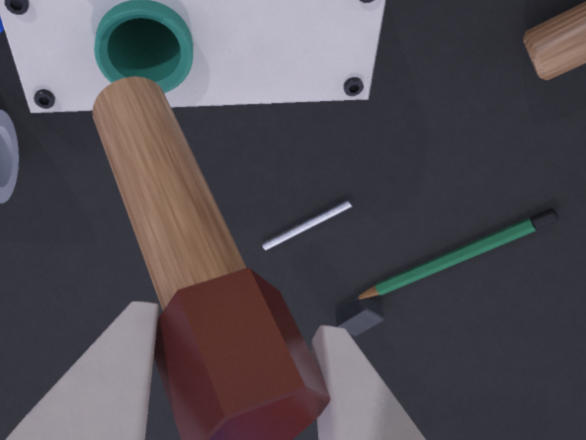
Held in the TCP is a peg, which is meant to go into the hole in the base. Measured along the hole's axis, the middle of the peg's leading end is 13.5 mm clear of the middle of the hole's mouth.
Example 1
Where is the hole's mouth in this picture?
(144,55)
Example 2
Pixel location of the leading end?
(127,103)
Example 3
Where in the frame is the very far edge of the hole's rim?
(141,86)
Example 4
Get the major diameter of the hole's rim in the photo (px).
75
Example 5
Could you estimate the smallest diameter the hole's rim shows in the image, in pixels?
64
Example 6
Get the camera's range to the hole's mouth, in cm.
17.8 cm
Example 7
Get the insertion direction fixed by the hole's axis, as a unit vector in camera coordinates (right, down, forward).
[-0.07, -0.75, 0.66]
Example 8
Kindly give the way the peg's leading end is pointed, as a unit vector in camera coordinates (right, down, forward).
[-0.37, -0.76, 0.54]
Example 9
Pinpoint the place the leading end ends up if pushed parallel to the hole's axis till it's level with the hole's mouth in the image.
(130,73)
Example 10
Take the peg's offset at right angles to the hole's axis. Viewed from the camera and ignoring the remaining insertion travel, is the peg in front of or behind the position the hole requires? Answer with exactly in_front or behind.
behind
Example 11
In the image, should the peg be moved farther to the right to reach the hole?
Yes
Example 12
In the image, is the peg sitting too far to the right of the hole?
No
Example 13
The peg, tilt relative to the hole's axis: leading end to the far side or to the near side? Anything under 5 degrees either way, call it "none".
none
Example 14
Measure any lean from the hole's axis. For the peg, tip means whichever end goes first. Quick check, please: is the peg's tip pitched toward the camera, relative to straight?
Yes
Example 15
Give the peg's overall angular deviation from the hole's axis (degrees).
18
